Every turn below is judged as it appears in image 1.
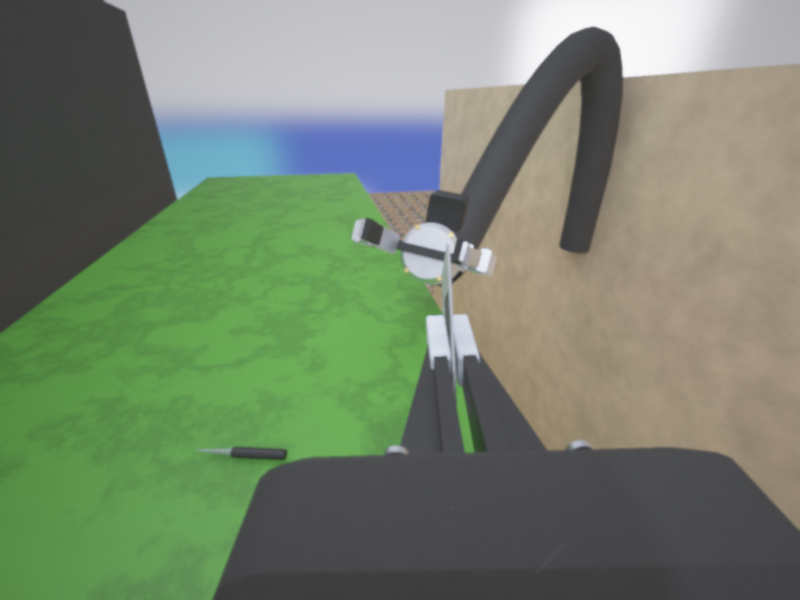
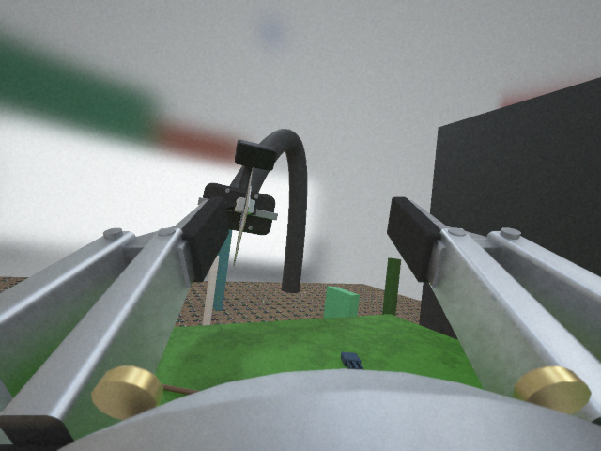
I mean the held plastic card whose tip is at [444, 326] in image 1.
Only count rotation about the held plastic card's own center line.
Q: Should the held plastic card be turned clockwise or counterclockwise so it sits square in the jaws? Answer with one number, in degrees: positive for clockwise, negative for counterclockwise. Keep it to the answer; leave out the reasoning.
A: 0
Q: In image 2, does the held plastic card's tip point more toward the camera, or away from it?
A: toward
